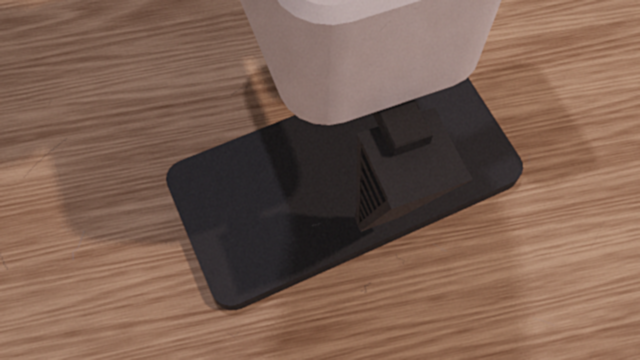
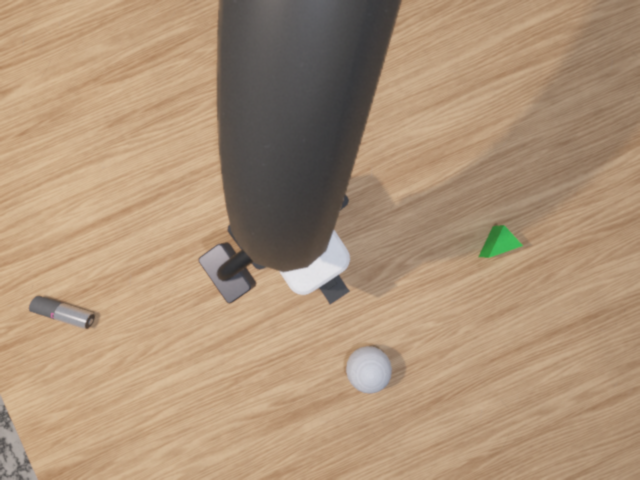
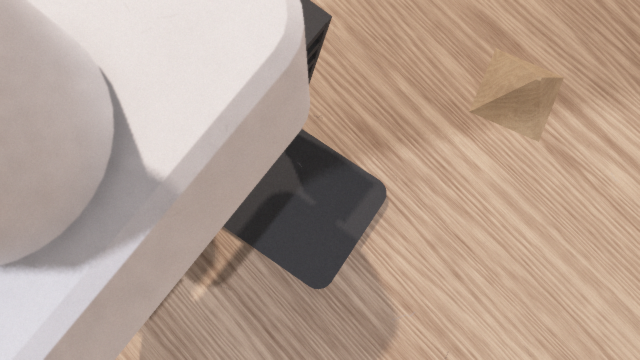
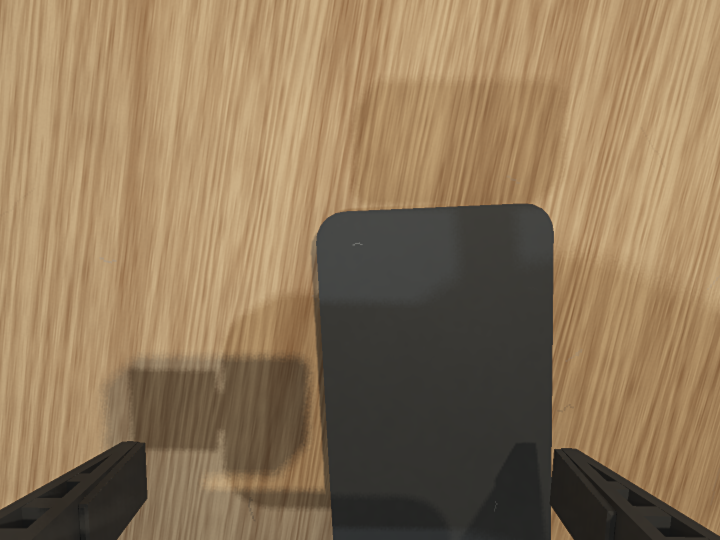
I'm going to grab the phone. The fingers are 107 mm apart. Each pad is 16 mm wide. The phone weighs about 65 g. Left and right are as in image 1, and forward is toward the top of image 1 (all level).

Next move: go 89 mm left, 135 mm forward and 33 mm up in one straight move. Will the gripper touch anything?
No.
